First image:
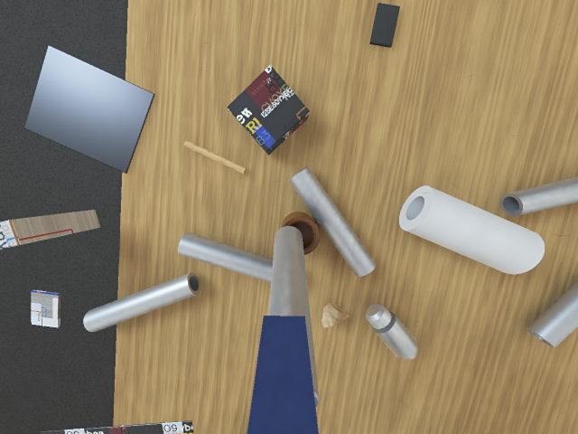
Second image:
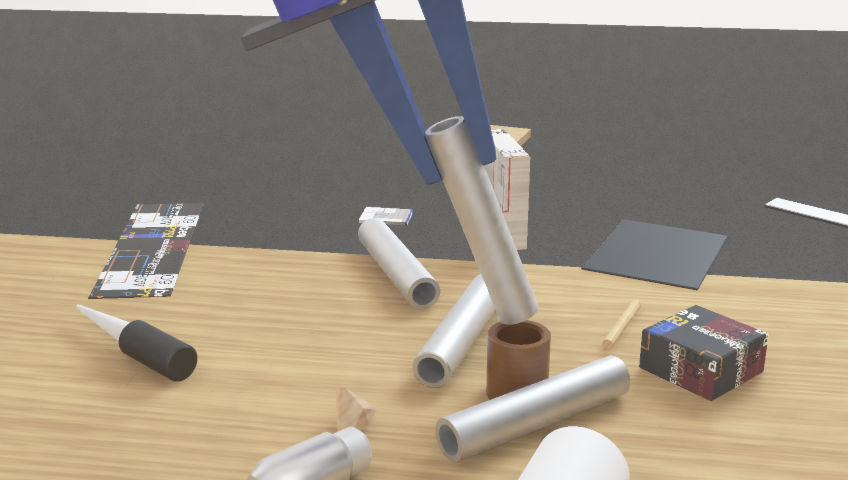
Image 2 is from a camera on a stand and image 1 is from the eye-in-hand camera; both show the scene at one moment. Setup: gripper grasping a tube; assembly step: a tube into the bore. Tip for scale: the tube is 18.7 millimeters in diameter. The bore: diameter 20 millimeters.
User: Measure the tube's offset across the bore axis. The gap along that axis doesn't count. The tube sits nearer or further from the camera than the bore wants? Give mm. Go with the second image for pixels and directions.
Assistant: Further, 8 mm.

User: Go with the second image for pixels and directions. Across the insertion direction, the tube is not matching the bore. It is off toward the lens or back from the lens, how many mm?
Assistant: Back from the lens, 8 mm.

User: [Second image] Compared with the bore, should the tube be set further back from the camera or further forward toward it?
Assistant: Further forward

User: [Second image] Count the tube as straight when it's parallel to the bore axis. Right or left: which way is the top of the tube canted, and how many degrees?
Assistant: Left, 21.3 degrees

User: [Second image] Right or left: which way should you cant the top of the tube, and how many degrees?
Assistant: Right, 21.3 degrees

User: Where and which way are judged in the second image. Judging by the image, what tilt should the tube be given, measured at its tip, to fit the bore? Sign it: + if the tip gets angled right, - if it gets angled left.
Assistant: -21.3°
